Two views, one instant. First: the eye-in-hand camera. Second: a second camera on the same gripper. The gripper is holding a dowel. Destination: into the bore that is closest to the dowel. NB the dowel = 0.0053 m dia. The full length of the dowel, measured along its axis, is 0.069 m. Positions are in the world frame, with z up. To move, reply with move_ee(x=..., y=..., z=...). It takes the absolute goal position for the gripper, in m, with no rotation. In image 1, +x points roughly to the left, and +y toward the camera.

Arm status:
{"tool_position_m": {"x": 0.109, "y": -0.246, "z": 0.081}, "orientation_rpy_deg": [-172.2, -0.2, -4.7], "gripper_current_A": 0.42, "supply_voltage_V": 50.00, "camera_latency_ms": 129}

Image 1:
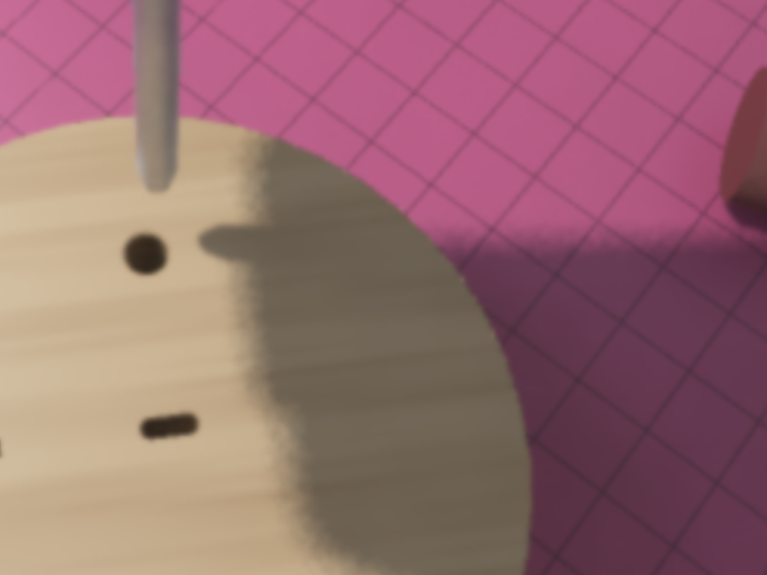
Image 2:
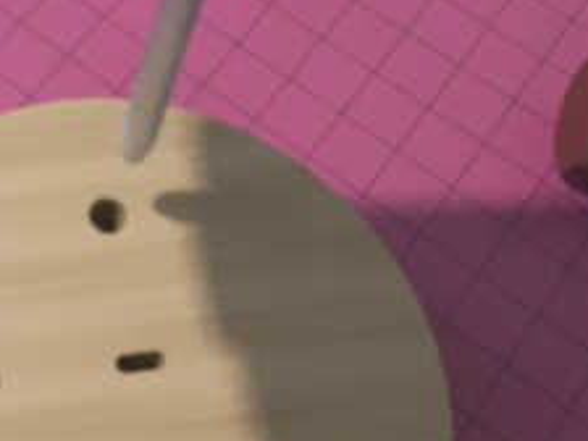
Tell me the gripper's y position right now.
-0.246 m

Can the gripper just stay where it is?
move_ee(x=0.109, y=-0.246, z=0.081)

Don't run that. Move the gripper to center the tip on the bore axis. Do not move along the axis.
move_ee(x=0.111, y=-0.241, z=0.081)
